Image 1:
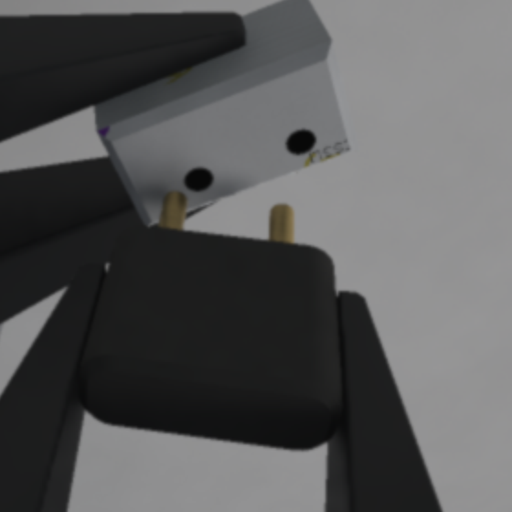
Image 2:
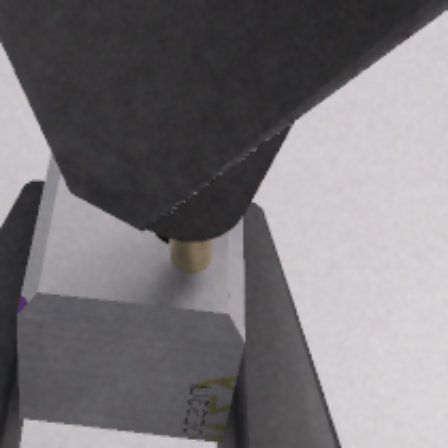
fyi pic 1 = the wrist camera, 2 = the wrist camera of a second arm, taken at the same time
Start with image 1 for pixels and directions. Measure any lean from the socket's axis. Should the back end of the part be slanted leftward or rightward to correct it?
It should be slanted rightward.
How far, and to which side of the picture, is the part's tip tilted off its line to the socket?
12° to the right
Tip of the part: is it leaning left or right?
Right.
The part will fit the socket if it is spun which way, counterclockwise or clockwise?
counterclockwise
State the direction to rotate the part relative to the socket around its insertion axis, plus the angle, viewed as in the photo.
counterclockwise, 24°
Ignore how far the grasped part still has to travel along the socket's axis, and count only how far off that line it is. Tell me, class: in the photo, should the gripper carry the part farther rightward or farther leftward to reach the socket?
It should carry it farther rightward.
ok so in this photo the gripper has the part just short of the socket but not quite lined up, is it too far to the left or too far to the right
too far to the left
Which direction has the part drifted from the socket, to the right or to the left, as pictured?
It has drifted to the left.
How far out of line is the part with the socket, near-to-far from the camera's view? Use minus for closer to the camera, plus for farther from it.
+6 mm
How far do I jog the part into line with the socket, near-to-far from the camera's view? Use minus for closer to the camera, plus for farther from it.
-6 mm
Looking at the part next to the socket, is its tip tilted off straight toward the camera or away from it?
Its tip is tilted off away from the camera.
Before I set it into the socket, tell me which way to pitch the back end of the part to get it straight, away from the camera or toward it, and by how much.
Away from the camera by 6°
